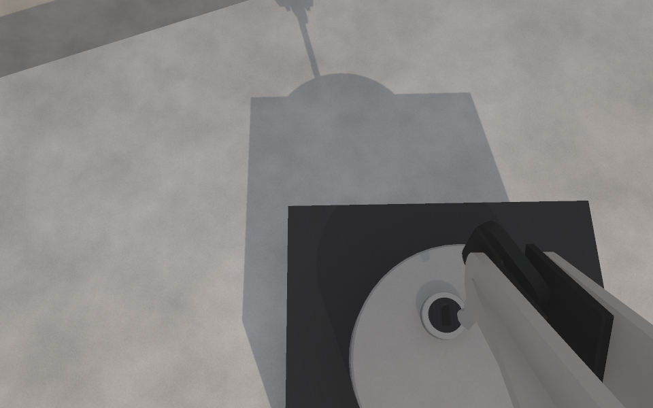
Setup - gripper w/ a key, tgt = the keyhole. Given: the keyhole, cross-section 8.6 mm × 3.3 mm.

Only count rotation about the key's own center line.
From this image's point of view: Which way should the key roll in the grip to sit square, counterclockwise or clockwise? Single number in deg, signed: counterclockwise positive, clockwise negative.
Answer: -27

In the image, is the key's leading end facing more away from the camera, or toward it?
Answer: away
